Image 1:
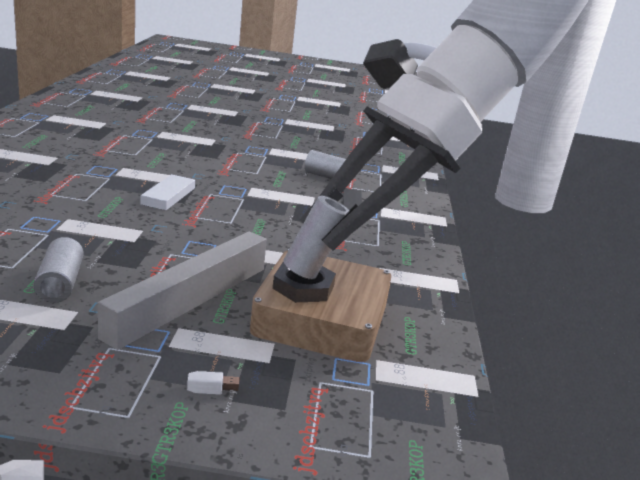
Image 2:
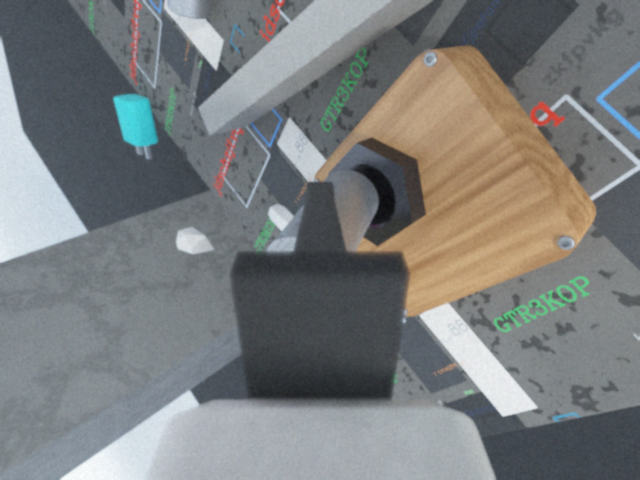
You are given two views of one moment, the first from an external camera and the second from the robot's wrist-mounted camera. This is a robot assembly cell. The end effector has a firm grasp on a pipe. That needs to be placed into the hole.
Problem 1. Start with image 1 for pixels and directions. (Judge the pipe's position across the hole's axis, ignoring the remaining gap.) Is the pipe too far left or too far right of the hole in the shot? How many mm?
Left, 5.4 mm
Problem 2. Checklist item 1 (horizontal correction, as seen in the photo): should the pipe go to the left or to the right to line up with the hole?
Right
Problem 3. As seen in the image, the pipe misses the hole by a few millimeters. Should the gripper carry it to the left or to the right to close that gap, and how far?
To the right, 5.4 mm
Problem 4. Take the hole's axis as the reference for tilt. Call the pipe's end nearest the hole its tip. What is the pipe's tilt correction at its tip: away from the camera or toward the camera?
The tip needs 7° away from the camera.
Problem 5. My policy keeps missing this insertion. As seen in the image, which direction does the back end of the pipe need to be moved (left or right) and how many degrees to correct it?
Left, 21 degrees
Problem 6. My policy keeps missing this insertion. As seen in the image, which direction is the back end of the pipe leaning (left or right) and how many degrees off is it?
Right, 21 degrees
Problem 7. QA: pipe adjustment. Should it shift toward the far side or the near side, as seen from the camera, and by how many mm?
Far side, 3.5 mm
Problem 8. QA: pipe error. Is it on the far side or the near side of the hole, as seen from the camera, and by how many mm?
Near side, 3.5 mm
